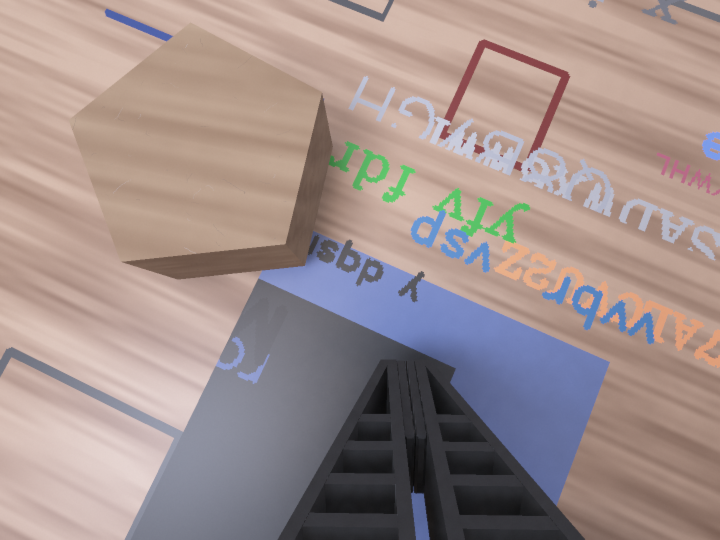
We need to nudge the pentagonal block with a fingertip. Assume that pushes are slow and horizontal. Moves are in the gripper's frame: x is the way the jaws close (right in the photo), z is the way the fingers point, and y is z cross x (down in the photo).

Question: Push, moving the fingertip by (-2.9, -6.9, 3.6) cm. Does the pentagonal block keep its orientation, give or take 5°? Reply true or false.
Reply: false

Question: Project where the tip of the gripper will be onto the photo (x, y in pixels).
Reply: (290, 76)

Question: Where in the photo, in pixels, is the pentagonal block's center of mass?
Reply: (218, 169)

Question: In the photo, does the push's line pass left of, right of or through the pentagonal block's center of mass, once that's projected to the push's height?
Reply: Right of it

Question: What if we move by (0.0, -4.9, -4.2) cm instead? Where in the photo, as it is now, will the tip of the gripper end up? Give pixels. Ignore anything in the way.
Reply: (441, 216)

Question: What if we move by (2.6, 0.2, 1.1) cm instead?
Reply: (502, 368)
